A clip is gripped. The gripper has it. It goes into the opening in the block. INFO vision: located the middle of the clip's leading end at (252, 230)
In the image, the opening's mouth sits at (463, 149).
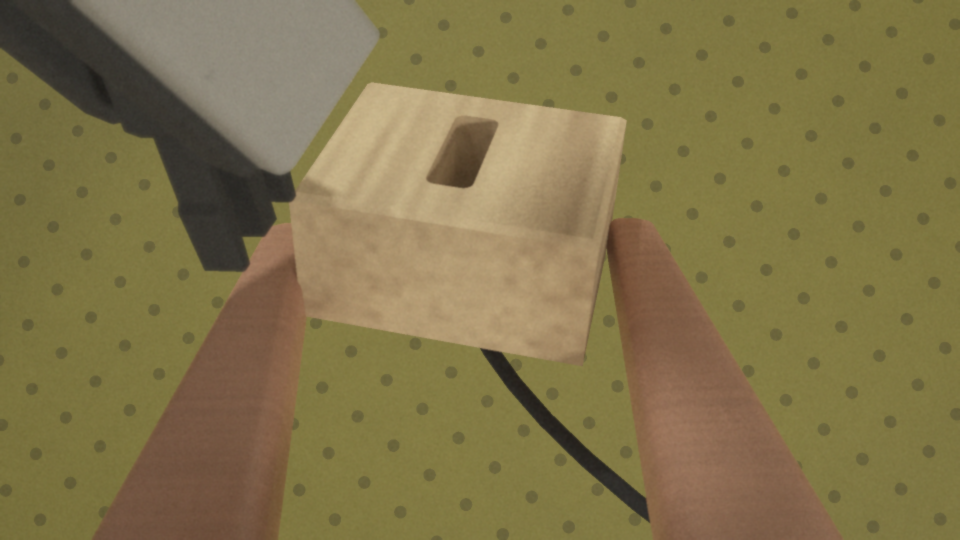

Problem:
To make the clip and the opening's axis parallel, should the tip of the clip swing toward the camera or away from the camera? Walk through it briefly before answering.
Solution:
Tip at (252, 230)
10 mm back along its center line: (225, 152)
If it were straight, that would be at (241, 154)
The difference has a component of 3.0 px away from the camera
At about 5.12 px/mm, that's 3.0 / 5.12 = 0.6 mm
Its tail end leans asin(0.6 / 10) = 3° that way, so its tip points toward the camera
=> Away
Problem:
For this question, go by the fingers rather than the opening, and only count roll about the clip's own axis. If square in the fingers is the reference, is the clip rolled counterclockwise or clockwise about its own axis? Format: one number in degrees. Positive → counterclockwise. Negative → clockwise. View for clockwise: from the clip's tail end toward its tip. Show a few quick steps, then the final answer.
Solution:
Across its tip, its midline runs from (232, 230) to (272, 231)
Square in the fingers, that would run from (239, 224) to (266, 237)
So it's rolled about 28° counterclockwise
=> 28
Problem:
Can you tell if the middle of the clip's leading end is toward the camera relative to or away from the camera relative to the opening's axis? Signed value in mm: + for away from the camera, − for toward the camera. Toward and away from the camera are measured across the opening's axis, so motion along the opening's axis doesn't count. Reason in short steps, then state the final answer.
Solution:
Tip at (252, 230), opening at (463, 149)
Gap along the axis ≈ 3.3 mm
Pushed straight in, it lands at (255, 254)
Its miss has a component of 95.2 px toward the camera
Scale that way ≈ 4.61 px/mm
Offset = 95.2 / 4.61 = 20.7 mm
=> -20.7
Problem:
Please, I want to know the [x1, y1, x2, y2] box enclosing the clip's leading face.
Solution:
[203, 194, 297, 271]
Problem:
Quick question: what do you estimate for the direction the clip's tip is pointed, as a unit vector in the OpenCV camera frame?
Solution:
[0.14, 0.80, 0.59]
